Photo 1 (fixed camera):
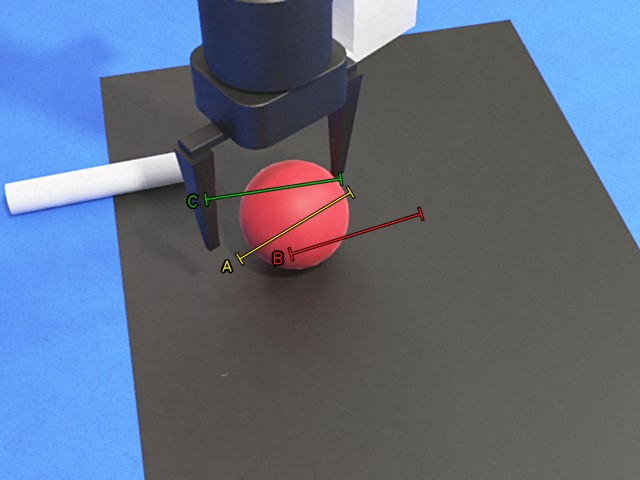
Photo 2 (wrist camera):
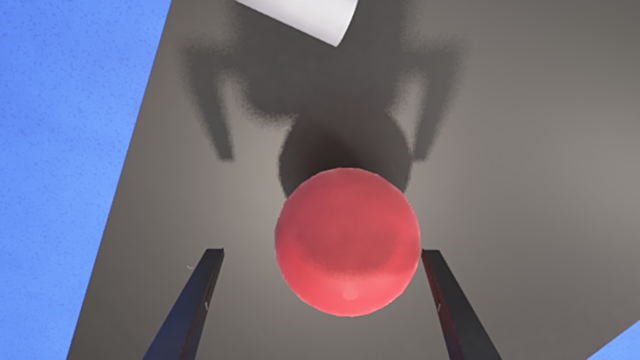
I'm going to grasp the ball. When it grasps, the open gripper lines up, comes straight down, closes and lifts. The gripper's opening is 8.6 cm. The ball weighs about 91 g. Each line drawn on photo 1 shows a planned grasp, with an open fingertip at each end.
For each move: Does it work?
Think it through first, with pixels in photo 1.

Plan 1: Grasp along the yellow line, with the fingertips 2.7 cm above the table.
Open fingertips: [239, 258] and [350, 192]
Way in: clear.
The fingers overlap it by 3.9 cm from their tips.
Width at the pads: 6.5 cm
Once gripped, the pads press on it head-on.
Weight: about 91 g
Center of mass: [294, 214], 0.3 cm horizontally from the middle of where it's gripped
The pads can hold that.
Answer: Yes
